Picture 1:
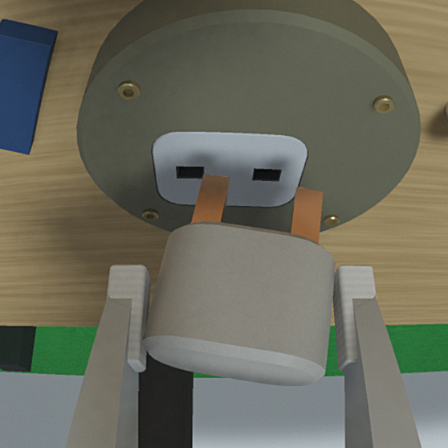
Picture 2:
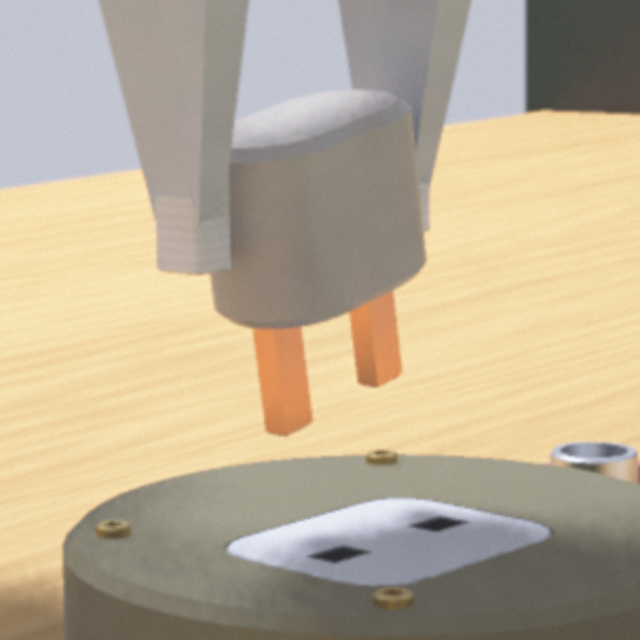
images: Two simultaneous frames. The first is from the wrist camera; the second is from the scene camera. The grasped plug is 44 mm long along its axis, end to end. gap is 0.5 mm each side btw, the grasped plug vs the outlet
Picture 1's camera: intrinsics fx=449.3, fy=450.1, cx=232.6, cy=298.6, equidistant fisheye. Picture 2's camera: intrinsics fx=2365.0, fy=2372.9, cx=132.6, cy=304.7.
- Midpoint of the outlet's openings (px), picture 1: [228, 173]
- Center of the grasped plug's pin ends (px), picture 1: [262, 185]
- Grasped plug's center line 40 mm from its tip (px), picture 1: [235, 347]
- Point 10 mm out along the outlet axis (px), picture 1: [228, 202]
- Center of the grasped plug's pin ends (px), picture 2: [336, 405]
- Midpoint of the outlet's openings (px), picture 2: [389, 538]
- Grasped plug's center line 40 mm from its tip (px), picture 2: [304, 147]
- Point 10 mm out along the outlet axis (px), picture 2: [389, 471]
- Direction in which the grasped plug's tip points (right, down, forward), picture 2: [0.14, 0.95, 0.29]
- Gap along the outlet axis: 16.2 mm
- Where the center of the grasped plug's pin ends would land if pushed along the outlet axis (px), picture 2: [337, 510]
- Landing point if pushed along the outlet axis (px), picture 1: [260, 135]
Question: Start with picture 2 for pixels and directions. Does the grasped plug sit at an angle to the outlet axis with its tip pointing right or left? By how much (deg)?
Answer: Right, 6°
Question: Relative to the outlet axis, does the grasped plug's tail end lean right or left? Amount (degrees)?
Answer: Left, 6°
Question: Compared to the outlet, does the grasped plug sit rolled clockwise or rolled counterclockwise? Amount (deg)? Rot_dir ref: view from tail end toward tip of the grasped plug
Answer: Counterclockwise, 3°
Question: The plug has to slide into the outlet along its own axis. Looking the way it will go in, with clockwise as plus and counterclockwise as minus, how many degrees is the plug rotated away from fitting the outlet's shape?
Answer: -3°
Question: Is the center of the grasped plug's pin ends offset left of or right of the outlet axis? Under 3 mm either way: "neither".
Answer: Left
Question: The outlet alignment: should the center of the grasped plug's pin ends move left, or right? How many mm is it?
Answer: Right, 7.6 mm
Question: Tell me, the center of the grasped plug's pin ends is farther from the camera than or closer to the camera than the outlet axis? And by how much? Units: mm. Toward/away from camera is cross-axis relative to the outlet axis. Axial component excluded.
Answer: Farther, 16.5 mm
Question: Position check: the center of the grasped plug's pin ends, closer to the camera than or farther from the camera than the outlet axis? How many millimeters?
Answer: Farther, 16.5 mm
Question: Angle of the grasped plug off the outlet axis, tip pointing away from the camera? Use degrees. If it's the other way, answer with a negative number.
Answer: 8
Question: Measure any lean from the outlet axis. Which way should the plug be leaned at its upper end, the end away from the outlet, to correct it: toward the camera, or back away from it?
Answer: Back away from it
